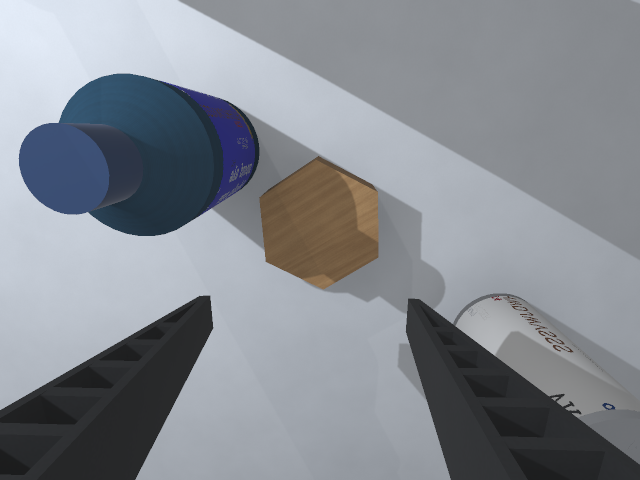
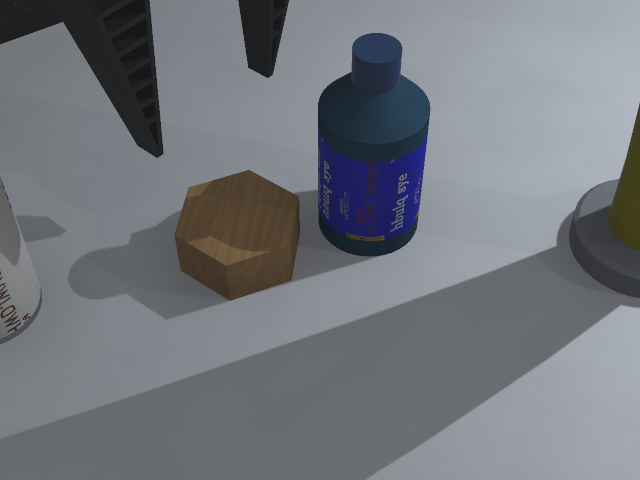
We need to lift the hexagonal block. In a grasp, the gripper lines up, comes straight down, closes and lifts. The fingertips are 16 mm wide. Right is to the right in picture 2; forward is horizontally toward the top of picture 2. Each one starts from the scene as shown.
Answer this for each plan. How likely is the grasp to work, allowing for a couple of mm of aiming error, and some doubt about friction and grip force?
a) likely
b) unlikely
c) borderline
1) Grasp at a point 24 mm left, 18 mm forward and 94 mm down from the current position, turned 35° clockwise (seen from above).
b
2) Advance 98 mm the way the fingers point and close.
a
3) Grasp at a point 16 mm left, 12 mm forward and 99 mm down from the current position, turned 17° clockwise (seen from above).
c
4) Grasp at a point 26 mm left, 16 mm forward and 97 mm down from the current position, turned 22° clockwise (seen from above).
b
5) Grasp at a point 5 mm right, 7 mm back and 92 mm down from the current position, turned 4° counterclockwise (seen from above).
a
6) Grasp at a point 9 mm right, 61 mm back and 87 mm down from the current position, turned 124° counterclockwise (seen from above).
b
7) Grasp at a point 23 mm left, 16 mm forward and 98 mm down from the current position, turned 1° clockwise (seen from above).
b
